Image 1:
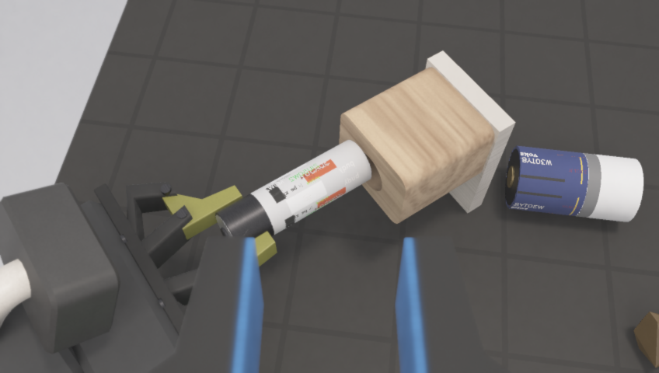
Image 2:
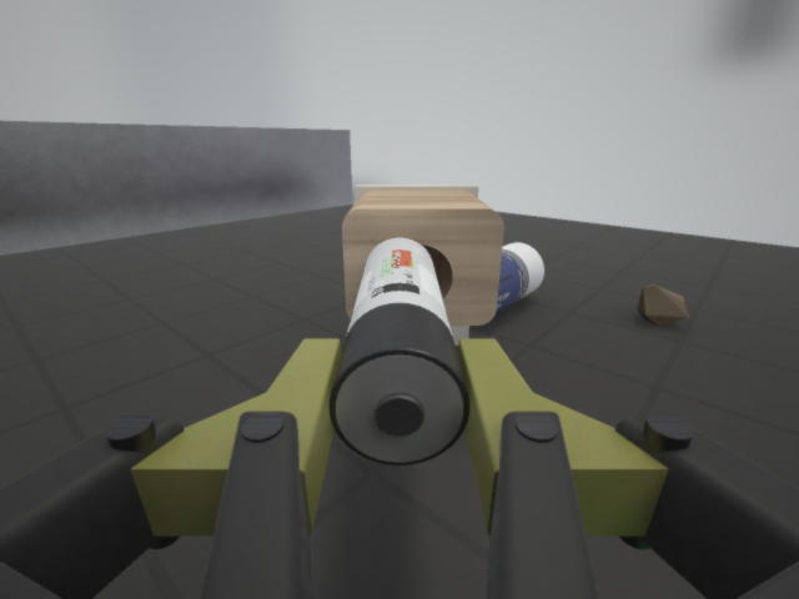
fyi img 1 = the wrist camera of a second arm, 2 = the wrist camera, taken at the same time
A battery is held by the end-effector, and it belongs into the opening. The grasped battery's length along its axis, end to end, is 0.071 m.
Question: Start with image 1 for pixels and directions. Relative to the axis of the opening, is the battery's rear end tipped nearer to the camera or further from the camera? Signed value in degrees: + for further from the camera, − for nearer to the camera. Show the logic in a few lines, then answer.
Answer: If it were straight, the battery would be seen about 69° from end-on
It's seen about 69° from end-on
Its rear end leans 69 - 69 = 0°
Answer: 0
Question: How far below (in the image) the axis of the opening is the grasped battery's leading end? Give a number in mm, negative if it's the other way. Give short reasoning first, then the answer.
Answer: Tip at (358, 159), opening at (368, 170)
Gap along the axis ≈ 1.2 mm
Pushed straight in, it lands at (360, 158)
Its miss has a component of 14.3 px toward the top of the picture
Scale that way ≈ 2.16 px/mm
Offset = 14.3 / 2.16 = 6.6 mm
Answer: -6.6
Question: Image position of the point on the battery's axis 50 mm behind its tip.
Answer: (266, 211)
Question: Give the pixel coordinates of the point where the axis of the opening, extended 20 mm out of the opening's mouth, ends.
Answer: (332, 191)
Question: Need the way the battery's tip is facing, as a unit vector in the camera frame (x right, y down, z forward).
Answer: [0.83, -0.47, 0.31]
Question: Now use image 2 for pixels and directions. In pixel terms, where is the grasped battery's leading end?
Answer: (399, 270)
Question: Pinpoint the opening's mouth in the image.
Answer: (418, 278)
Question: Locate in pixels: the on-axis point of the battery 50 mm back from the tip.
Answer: (399, 347)
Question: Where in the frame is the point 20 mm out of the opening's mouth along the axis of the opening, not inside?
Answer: (422, 301)
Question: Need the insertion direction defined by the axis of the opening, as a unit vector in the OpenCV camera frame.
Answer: [0.00, -0.36, 0.93]
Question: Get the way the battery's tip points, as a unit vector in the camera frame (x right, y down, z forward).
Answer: [0.00, -0.36, 0.93]
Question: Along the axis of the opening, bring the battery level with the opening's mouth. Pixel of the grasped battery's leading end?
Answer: (399, 269)
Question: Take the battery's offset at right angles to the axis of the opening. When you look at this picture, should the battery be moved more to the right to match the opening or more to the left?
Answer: right
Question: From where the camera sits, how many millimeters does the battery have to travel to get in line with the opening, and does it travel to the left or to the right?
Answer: 5.8 mm, to the right
